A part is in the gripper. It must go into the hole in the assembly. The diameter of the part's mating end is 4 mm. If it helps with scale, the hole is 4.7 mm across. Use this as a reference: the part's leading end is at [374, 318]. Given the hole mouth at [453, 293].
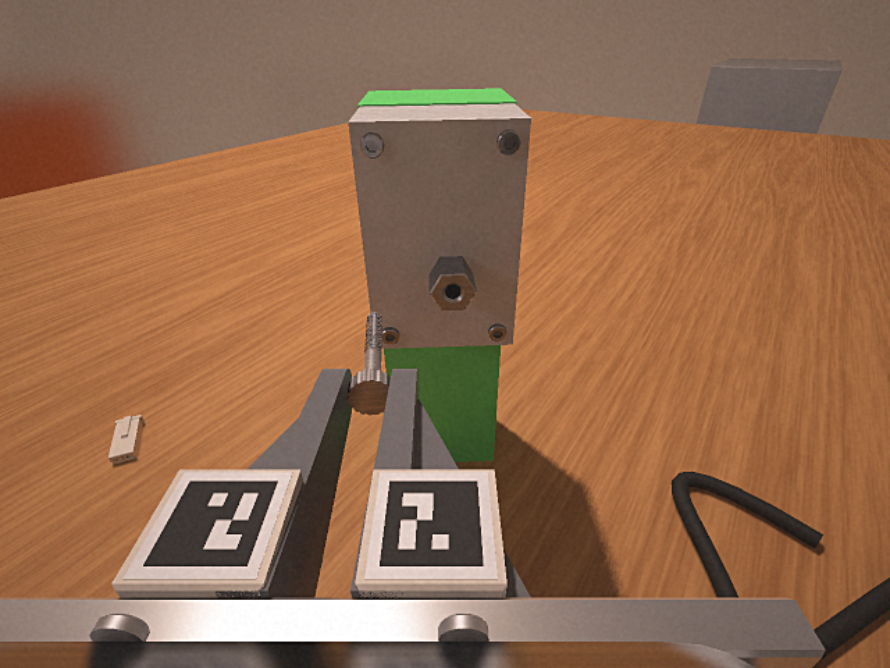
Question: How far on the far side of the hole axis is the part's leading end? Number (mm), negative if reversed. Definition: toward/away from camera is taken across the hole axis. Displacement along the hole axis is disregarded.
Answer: 1.6
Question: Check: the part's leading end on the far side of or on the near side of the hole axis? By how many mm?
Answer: 1.6 mm to the far side
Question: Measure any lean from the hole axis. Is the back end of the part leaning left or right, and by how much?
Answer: Right, 4°
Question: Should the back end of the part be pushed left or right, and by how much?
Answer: Left, 4°
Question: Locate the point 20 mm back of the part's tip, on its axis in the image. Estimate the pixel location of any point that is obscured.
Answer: [372, 365]
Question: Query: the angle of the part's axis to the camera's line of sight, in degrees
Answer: 32
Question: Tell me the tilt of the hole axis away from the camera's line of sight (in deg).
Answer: 29
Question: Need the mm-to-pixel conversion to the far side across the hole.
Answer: 3.2
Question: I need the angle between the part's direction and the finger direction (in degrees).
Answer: 6
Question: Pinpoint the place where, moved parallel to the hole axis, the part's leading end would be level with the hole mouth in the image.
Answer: [378, 295]
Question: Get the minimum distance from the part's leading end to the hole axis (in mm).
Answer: 20.9
